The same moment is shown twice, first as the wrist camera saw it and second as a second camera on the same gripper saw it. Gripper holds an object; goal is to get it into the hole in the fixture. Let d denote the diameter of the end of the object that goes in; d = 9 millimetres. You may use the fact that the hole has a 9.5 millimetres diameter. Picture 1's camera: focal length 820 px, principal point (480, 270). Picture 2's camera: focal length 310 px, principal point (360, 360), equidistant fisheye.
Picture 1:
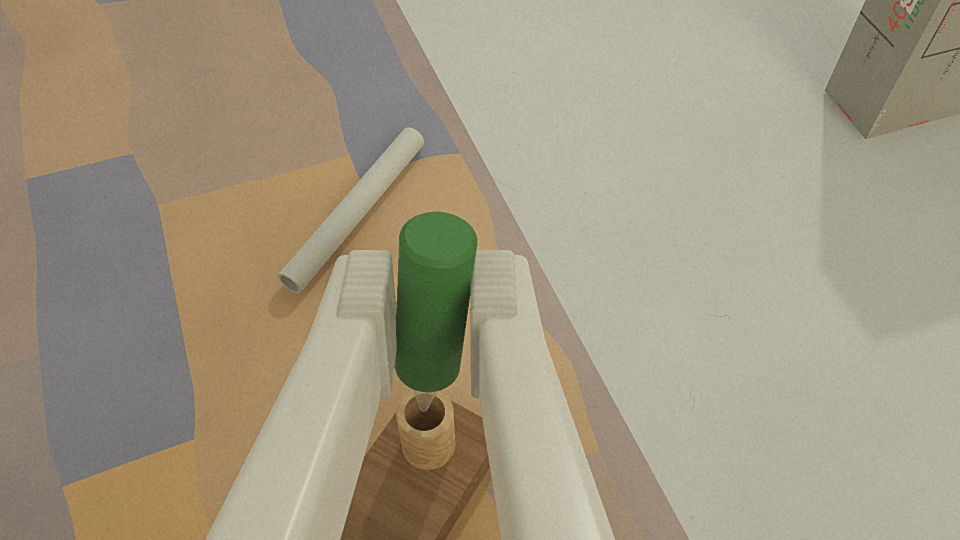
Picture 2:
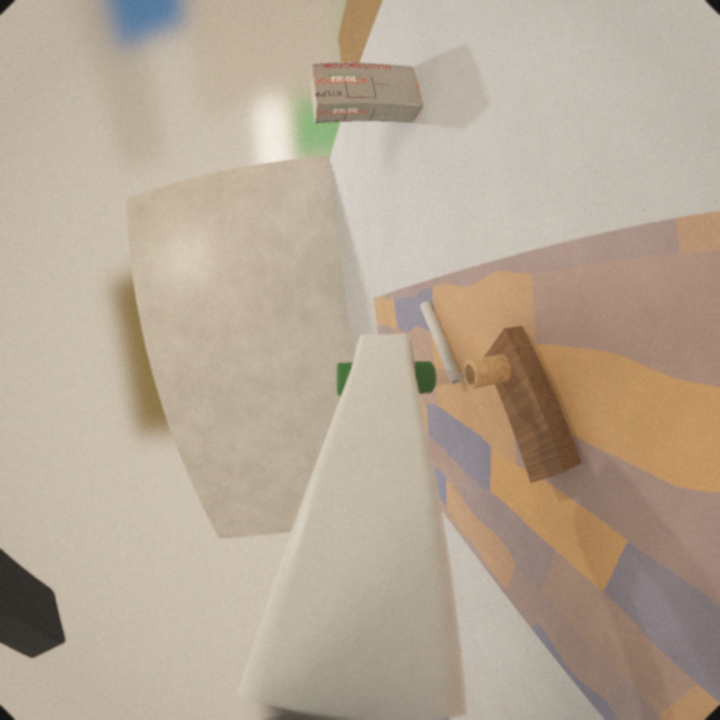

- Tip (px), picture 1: (423, 408)
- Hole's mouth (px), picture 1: (424, 412)
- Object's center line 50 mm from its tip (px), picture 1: (436, 261)
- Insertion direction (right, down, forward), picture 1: [0.00, 0.58, 0.82]
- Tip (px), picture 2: (465, 375)
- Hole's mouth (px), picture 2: (469, 374)
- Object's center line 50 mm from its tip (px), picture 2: (353, 379)
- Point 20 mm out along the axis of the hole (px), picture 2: (429, 382)
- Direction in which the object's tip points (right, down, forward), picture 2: [0.99, -0.02, 0.10]
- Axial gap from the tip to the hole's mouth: 2.1 mm
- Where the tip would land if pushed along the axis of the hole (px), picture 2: (469, 375)
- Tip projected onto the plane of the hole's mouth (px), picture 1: (424, 412)
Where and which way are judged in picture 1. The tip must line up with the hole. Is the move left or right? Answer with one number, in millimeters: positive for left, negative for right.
-0.1
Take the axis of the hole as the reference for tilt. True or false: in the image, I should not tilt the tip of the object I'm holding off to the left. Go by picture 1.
True
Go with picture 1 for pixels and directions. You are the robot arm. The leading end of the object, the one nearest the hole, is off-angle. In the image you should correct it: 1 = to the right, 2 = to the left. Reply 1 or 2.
1
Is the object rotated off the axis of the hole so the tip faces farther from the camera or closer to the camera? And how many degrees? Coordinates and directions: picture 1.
Closer, 6°
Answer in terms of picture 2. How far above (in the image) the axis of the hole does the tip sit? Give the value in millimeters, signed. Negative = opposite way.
-0.2
